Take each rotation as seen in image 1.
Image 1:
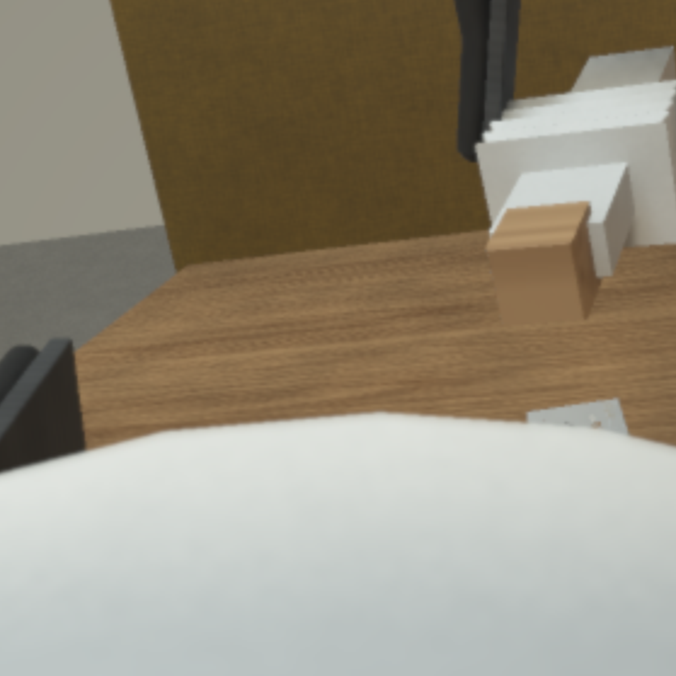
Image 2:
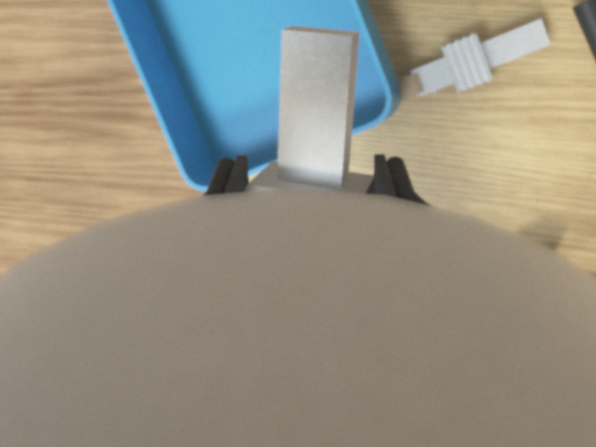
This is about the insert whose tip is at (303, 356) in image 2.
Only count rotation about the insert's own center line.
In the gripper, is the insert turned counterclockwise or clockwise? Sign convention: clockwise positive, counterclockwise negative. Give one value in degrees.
-15
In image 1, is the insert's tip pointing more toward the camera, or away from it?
toward
